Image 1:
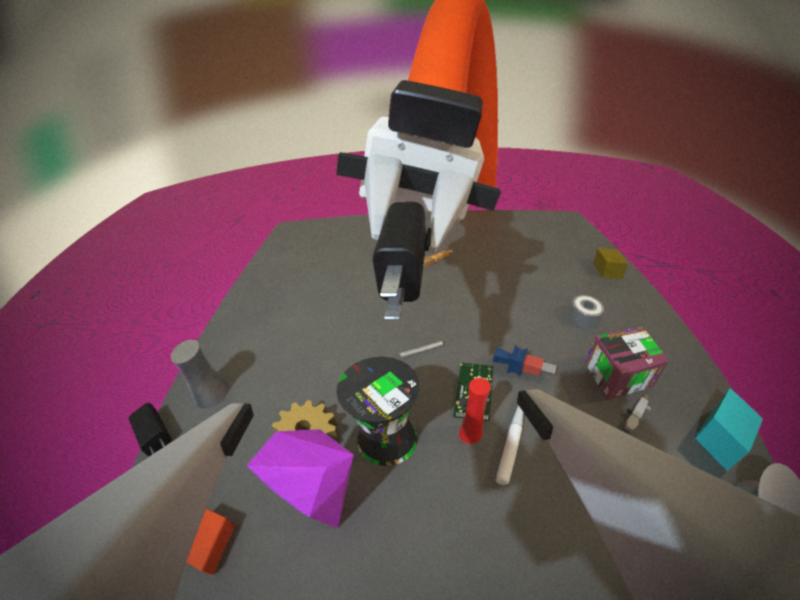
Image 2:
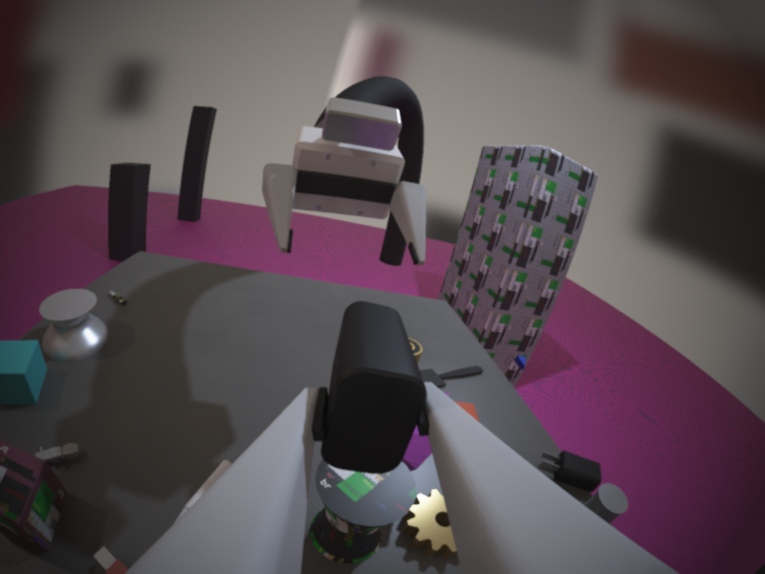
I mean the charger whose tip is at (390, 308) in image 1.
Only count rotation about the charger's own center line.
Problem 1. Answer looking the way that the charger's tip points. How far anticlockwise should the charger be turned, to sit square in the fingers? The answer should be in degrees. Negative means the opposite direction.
+15
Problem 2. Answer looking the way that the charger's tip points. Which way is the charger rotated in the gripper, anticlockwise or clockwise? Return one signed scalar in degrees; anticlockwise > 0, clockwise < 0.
-15
